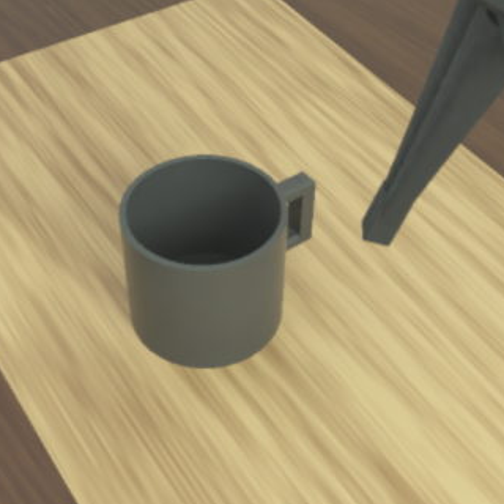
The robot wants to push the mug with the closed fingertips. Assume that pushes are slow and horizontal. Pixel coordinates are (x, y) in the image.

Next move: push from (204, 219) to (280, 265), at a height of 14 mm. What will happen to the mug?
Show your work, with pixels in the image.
In the image, it goes mostly right.
The center of mass is at (213, 265). Projected to the push's height, it's at (214, 287).
The push's line passes above the center of mass.
Pushing right, above the center of mass, turns it clockwise.
Answer: It slides, and turns clockwise by about 25° (seen from above).
